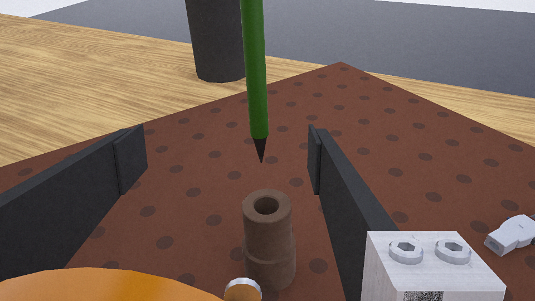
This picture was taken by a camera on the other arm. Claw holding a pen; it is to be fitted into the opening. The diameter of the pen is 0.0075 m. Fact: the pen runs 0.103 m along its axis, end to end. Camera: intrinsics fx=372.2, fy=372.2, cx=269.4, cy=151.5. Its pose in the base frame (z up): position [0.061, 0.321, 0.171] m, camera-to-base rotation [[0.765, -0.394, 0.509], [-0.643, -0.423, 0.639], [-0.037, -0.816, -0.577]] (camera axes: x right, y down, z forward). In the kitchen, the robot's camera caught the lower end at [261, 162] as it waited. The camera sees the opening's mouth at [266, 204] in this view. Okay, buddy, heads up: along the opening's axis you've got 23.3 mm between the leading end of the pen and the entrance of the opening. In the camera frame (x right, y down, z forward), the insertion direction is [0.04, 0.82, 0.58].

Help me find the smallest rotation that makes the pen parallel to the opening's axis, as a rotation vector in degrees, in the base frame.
[0, 0, 0]

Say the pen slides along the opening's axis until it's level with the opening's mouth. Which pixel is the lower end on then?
[263, 202]

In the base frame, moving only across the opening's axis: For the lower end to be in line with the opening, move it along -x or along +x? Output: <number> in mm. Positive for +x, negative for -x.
0.0

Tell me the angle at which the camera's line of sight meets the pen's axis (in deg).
53

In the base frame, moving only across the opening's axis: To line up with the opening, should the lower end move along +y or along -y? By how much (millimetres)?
1.9 mm -y

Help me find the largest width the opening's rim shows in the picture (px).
25

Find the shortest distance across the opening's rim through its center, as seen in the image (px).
17

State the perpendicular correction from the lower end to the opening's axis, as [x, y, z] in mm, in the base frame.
[0.0, -1.9, 0.0]

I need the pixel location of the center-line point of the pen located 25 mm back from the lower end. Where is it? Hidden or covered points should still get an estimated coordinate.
[258, 110]

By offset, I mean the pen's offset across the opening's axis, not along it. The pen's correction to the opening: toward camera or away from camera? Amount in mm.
Toward camera, 1.6 mm.

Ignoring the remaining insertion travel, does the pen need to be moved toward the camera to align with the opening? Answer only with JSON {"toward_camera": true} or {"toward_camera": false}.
{"toward_camera": true}

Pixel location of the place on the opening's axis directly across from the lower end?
[264, 164]

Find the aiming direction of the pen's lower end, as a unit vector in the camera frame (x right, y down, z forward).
[0.04, 0.82, 0.58]

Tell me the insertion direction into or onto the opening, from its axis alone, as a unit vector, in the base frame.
[0.00, 0.00, -1.00]

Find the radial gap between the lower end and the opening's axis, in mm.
1.9
